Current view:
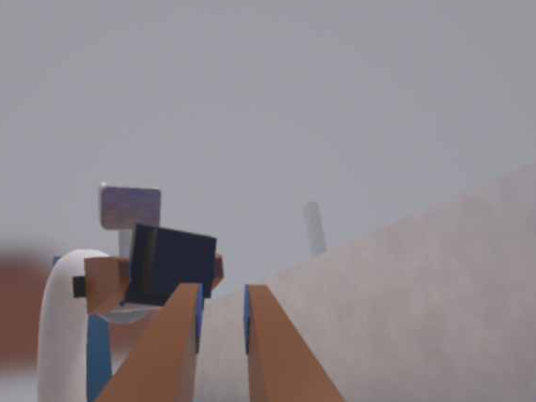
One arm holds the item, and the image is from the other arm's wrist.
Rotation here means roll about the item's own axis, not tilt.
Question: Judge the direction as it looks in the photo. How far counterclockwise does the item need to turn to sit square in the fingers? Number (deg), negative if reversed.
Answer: 11
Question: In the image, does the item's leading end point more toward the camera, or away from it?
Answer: Toward
